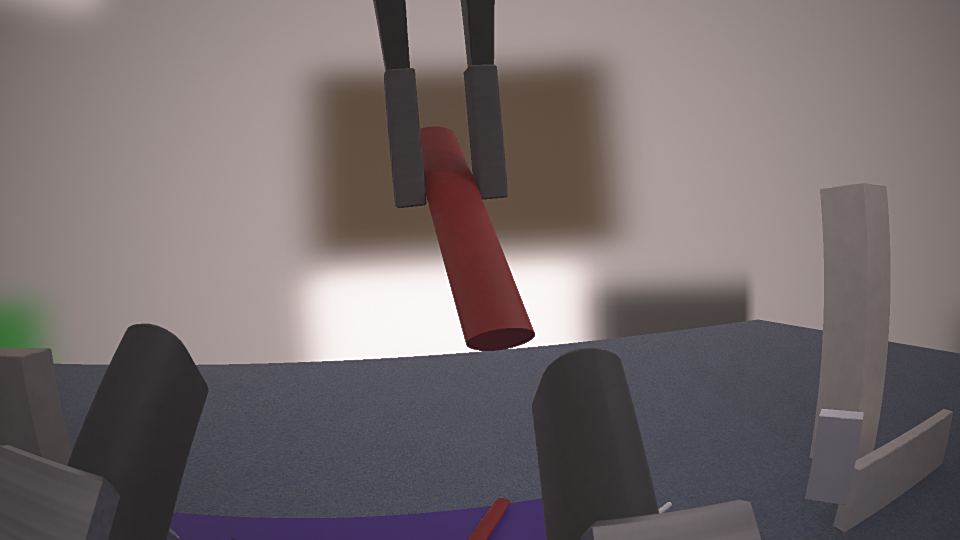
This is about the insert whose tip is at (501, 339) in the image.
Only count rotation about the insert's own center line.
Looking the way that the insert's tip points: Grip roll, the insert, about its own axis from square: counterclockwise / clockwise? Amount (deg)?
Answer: counterclockwise, 6 degrees

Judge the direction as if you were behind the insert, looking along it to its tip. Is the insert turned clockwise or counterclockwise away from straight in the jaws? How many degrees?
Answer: counterclockwise, 6 degrees

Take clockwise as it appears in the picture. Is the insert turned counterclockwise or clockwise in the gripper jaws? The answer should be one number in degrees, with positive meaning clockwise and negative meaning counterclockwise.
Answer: +6

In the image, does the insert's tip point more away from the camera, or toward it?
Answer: toward

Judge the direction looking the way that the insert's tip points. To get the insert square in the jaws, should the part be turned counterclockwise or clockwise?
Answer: clockwise
